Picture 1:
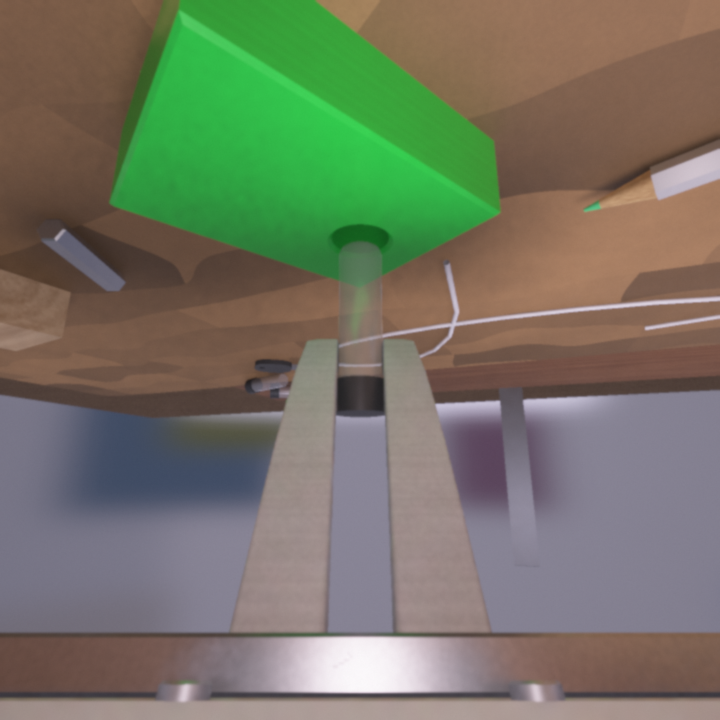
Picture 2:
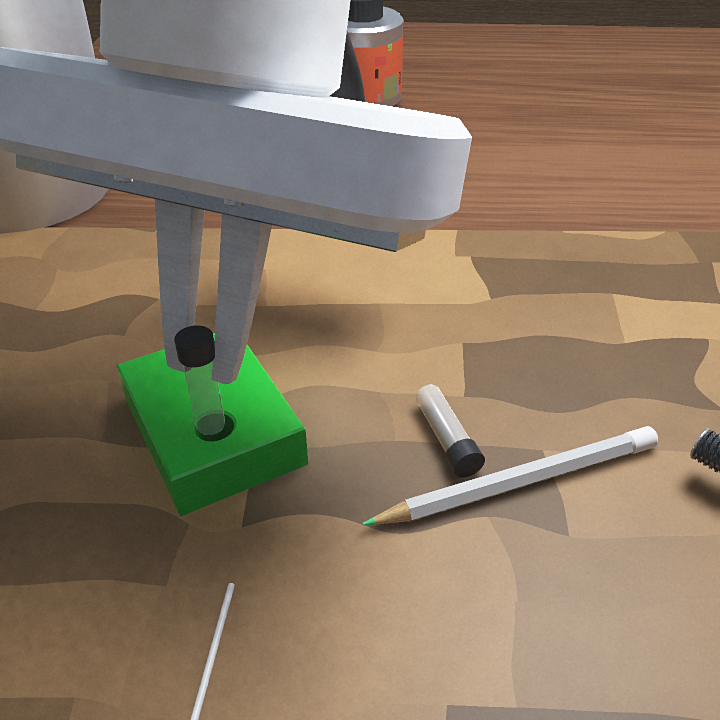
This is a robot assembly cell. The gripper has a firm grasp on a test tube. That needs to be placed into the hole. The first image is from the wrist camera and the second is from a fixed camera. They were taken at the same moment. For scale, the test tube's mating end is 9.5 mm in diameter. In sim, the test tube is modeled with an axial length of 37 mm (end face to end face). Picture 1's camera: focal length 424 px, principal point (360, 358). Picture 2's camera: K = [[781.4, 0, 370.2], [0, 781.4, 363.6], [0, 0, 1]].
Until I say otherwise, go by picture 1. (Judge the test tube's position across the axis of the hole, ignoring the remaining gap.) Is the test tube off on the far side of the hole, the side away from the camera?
Yes
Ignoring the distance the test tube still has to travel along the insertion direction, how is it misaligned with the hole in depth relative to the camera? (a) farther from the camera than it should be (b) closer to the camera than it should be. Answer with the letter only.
a
